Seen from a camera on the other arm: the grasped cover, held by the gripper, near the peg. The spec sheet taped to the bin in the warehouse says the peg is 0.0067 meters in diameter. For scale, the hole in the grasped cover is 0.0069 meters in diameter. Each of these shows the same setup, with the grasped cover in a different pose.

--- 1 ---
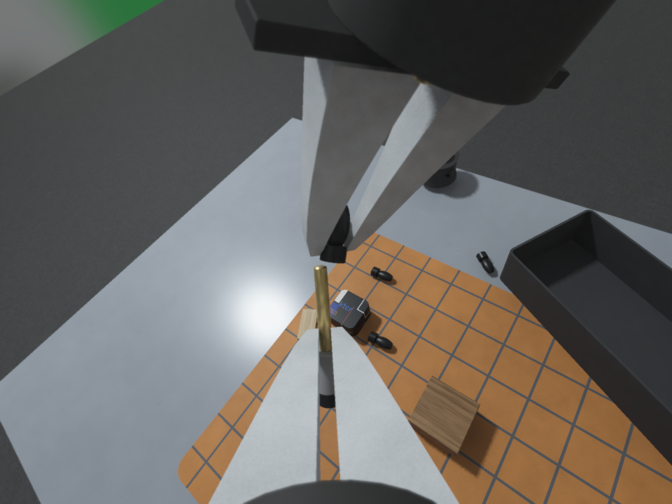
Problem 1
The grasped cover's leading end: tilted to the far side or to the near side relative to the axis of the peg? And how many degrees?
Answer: 4.1° to the near side
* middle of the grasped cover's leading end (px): (332, 261)
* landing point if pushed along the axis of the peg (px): (332, 264)

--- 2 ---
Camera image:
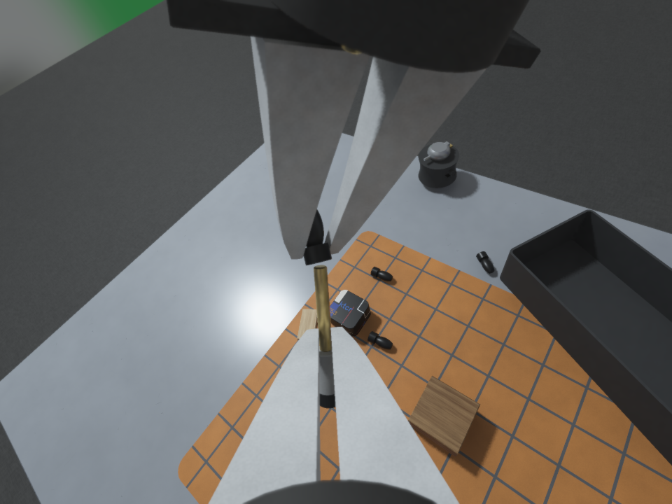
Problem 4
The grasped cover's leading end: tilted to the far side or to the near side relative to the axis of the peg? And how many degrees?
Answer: 9.5° to the near side
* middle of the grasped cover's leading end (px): (319, 262)
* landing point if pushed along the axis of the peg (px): (319, 267)

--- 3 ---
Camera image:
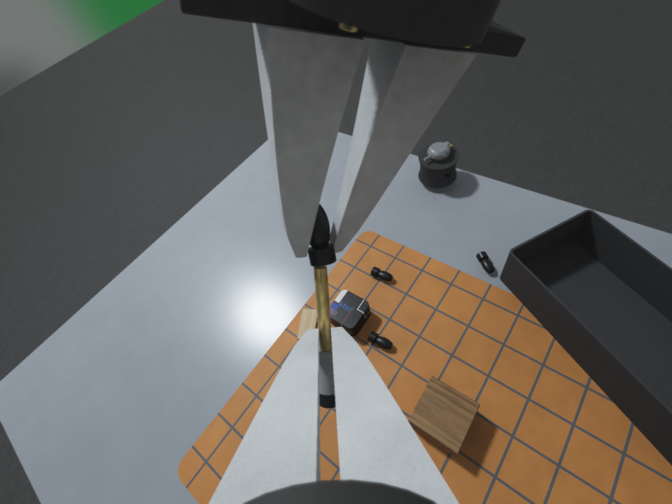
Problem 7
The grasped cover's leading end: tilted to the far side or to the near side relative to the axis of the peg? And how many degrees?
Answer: 2.4° to the far side
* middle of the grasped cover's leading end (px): (323, 262)
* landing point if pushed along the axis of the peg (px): (323, 265)

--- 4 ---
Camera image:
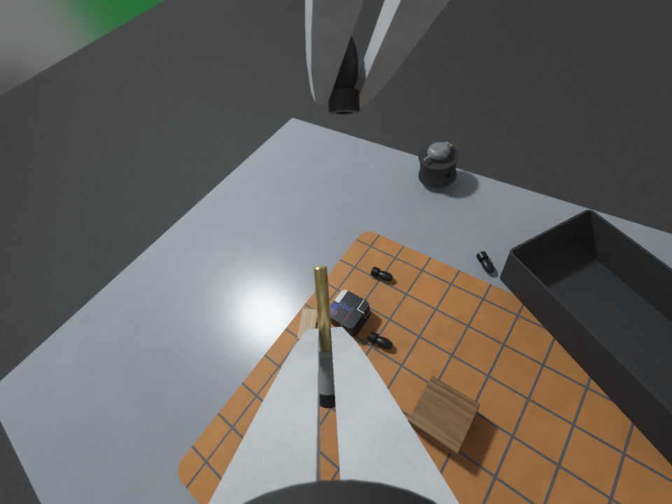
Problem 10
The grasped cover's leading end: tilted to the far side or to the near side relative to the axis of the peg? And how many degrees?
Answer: 4.6° to the far side
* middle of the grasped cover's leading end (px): (344, 112)
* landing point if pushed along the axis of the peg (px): (353, 269)

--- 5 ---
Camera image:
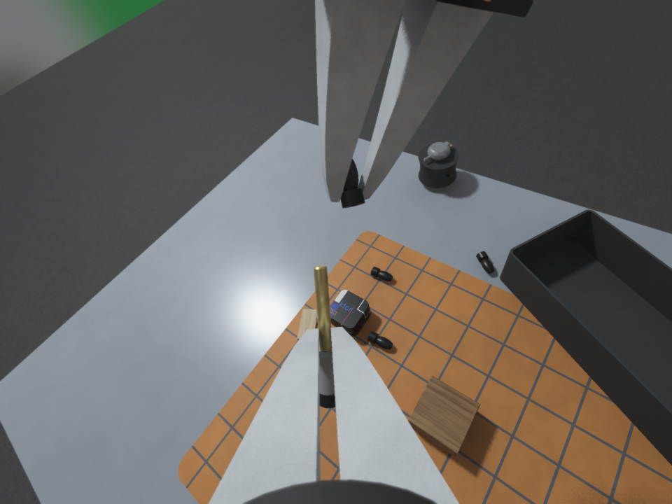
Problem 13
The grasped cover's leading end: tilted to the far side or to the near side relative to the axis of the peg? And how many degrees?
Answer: 6.2° to the near side
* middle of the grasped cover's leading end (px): (353, 205)
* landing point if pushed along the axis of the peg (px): (356, 253)

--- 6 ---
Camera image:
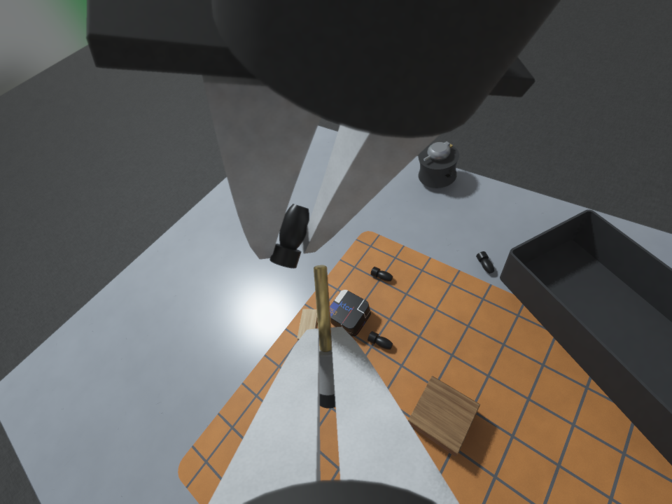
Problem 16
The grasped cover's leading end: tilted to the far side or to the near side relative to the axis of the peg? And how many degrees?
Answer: 2.5° to the near side
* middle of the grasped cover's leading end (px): (282, 264)
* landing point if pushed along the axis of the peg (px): (283, 271)

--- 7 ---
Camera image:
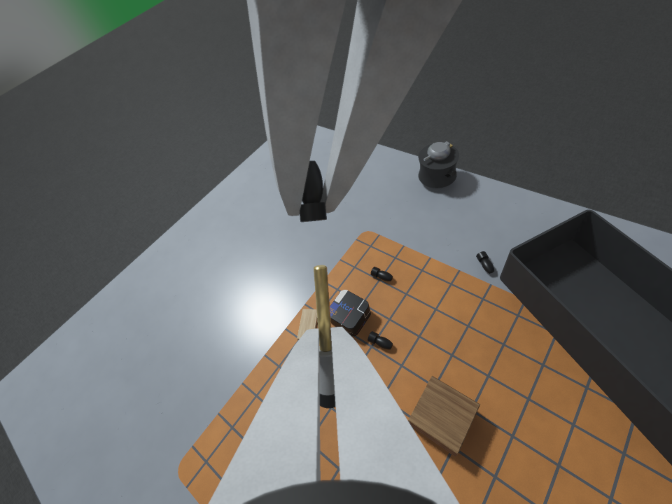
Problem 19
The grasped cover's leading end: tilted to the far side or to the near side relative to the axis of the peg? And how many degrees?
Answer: 5.4° to the near side
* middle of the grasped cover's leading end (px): (313, 220)
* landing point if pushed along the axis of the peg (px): (317, 265)

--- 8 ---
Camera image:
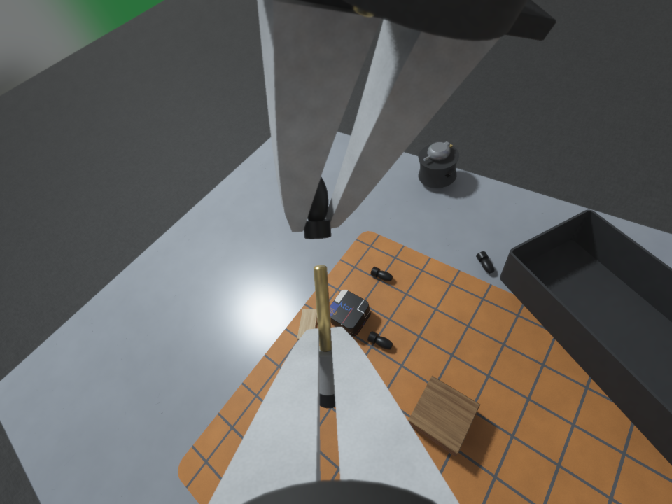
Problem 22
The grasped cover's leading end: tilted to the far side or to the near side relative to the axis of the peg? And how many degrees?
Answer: 0.0°
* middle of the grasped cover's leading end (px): (318, 237)
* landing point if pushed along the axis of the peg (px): (320, 266)
